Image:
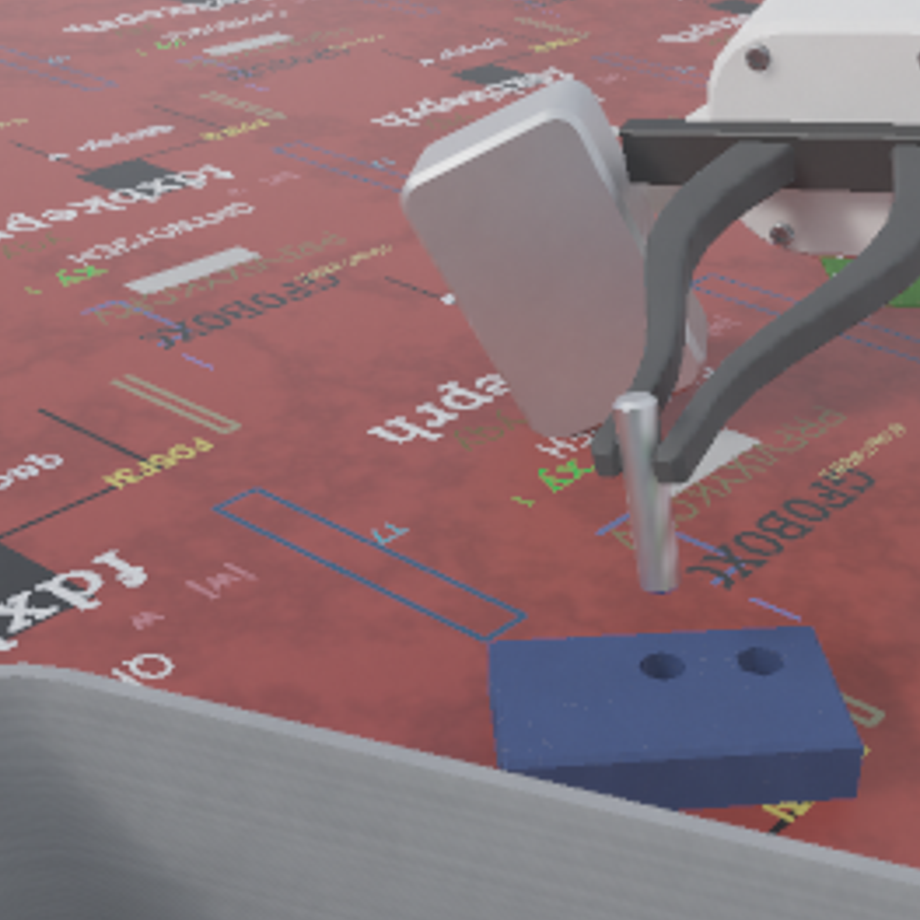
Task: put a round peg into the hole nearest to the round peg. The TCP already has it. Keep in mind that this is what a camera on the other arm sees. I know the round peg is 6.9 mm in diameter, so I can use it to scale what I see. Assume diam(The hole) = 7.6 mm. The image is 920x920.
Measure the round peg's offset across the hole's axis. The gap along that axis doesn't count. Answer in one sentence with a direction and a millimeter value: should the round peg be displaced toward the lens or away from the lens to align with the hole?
It should be displaced 4.0 mm toward the lens.
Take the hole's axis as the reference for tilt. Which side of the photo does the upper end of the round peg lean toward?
The left.
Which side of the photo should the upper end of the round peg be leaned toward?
The right.
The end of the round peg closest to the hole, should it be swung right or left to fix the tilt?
It should be swung left.
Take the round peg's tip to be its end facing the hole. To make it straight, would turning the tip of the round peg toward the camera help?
No
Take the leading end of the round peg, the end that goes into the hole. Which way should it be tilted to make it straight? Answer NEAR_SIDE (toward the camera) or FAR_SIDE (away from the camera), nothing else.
FAR_SIDE
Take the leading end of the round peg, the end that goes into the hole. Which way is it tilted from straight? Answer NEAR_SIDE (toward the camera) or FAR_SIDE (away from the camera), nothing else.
NEAR_SIDE
